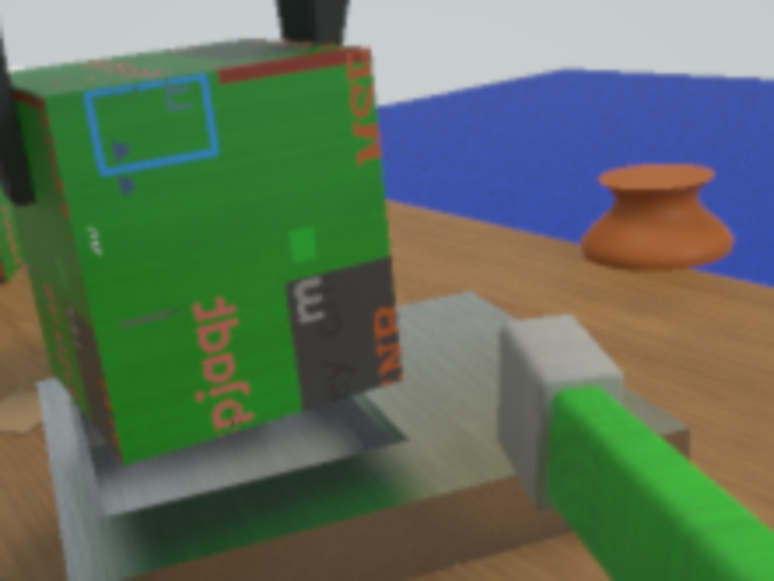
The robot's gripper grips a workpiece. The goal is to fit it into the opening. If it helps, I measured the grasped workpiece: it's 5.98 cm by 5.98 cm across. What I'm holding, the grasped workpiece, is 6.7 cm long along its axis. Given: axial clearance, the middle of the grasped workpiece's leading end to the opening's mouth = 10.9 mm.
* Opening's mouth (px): [225, 419]
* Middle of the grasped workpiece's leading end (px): [218, 377]
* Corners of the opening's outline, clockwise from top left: [77, 401], [314, 350], [397, 439], [104, 511]
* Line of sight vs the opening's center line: 67°
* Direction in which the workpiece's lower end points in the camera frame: [0.09, 0.91, 0.39]
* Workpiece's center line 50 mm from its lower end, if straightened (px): [179, 148]
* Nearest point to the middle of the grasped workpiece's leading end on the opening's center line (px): [217, 374]
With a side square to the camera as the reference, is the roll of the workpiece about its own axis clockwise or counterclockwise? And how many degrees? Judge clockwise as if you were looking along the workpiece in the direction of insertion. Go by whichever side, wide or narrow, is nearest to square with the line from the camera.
Counterclockwise, 17°
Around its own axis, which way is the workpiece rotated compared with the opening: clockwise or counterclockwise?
Counterclockwise
